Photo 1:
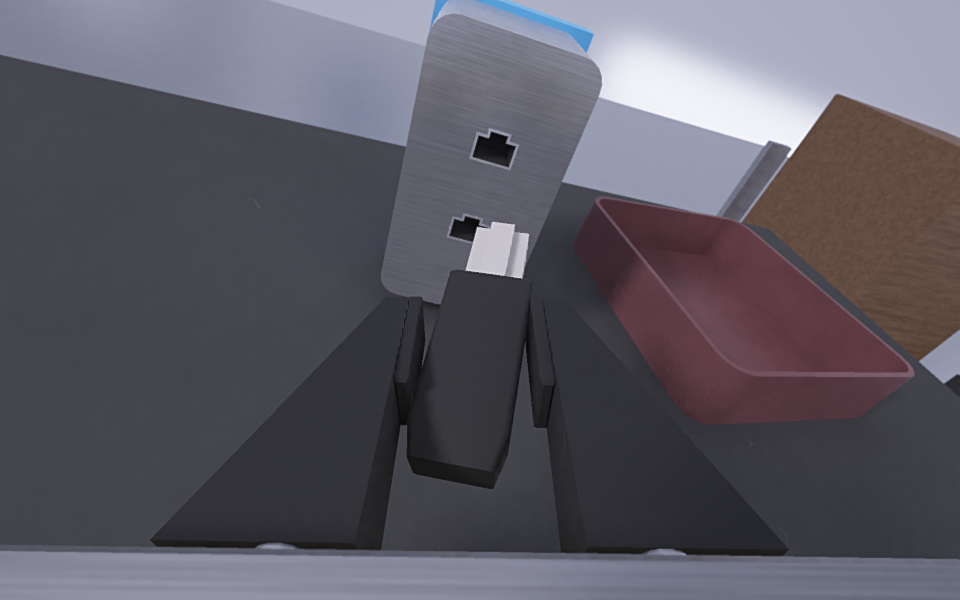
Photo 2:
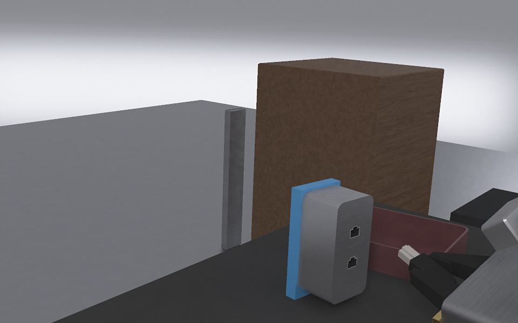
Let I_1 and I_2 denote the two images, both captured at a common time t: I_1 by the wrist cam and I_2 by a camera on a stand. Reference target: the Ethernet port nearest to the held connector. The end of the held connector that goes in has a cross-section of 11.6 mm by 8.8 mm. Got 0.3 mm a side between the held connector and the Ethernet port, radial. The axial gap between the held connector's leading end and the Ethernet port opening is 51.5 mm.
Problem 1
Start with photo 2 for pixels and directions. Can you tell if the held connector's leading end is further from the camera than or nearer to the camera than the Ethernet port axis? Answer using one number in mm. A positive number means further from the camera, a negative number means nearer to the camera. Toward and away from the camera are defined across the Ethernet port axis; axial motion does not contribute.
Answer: 1.5

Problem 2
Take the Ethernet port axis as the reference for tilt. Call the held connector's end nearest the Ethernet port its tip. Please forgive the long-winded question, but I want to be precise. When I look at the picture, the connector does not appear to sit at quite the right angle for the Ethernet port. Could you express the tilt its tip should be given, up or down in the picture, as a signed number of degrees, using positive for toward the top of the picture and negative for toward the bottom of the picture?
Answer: -18°

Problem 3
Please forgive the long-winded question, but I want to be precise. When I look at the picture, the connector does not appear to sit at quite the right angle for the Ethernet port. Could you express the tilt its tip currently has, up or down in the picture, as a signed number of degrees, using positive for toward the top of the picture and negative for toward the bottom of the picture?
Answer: +18°

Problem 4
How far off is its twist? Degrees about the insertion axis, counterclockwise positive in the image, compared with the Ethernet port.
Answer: +15

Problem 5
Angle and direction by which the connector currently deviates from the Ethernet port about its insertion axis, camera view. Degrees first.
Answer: 15° counterclockwise
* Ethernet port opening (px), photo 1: x=493, y=151
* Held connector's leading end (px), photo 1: x=502, y=240
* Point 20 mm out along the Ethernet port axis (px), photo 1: x=495, y=178
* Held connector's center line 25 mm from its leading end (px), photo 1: x=482, y=331
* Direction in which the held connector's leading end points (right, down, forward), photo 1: [0.19, -0.79, 0.59]
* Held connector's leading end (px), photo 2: x=403, y=250
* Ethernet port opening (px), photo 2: x=354, y=232
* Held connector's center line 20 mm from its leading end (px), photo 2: x=420, y=264
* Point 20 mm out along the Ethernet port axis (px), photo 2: x=372, y=239
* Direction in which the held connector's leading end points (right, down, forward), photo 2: [-0.56, -0.49, 0.67]
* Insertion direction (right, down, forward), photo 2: [-0.68, -0.21, 0.71]
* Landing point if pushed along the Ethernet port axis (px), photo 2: x=355, y=233
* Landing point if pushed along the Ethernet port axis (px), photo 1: x=497, y=154
